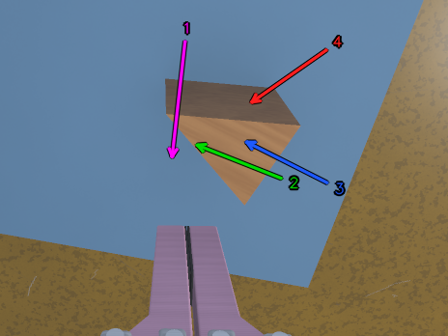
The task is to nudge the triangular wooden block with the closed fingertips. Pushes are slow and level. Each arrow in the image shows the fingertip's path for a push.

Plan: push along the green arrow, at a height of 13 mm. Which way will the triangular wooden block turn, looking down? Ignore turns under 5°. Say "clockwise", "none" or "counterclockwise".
clockwise
